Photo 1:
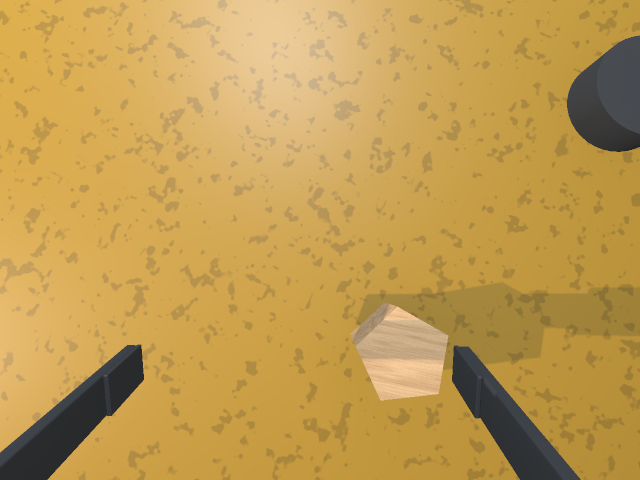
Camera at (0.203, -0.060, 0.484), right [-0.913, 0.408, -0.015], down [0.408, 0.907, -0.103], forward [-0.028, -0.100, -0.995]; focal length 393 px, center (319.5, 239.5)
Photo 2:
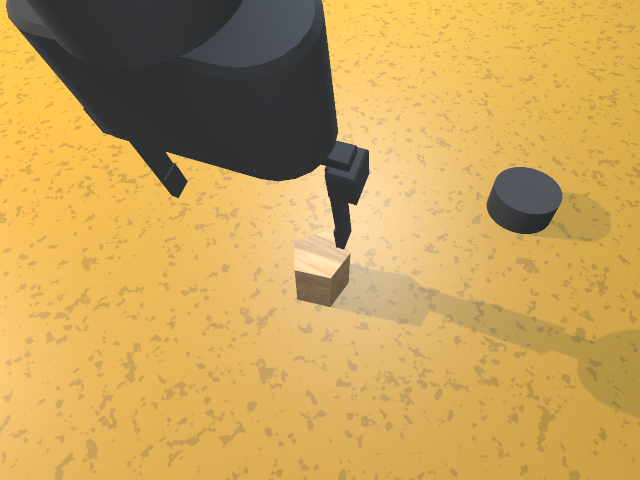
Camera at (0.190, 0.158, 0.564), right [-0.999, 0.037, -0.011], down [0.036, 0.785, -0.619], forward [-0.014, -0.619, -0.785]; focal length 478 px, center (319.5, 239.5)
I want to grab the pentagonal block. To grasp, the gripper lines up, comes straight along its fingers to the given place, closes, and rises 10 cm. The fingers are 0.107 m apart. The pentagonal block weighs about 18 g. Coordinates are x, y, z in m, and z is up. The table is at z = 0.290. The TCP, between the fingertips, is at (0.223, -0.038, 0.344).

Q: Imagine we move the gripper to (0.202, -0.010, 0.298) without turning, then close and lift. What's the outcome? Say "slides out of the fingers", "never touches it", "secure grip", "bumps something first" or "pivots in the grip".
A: secure grip

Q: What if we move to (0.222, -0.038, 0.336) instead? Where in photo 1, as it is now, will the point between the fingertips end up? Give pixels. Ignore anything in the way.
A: (300, 357)

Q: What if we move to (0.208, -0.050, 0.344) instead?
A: (324, 313)

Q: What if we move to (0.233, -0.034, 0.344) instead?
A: (274, 386)

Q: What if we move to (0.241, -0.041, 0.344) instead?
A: (247, 375)

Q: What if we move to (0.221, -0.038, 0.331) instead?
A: (305, 352)
